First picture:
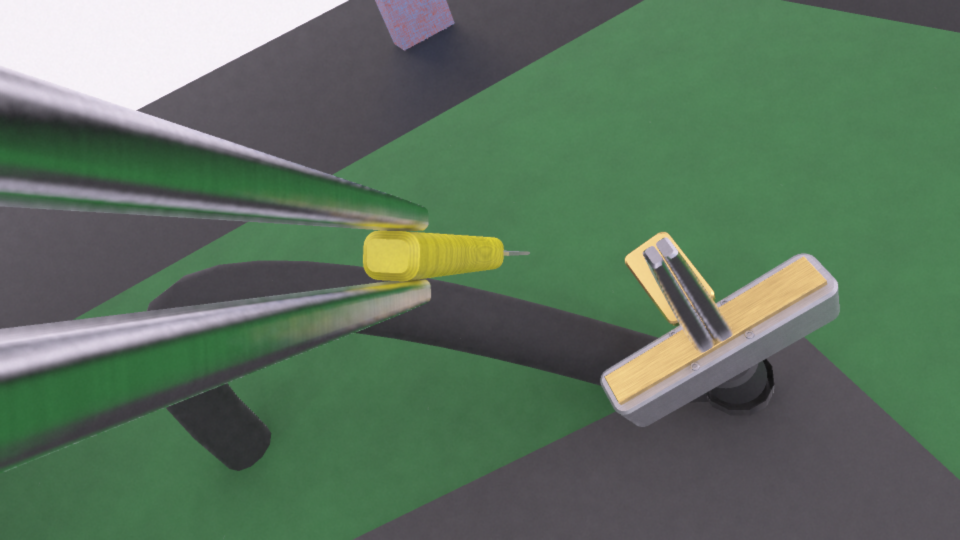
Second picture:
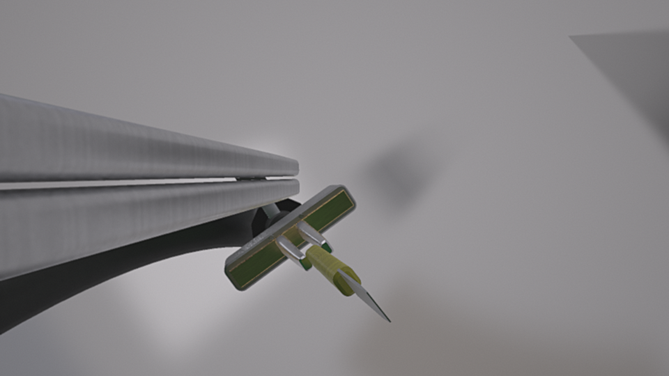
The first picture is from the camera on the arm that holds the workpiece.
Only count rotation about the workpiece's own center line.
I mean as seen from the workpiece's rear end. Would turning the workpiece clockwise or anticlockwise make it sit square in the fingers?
anticlockwise
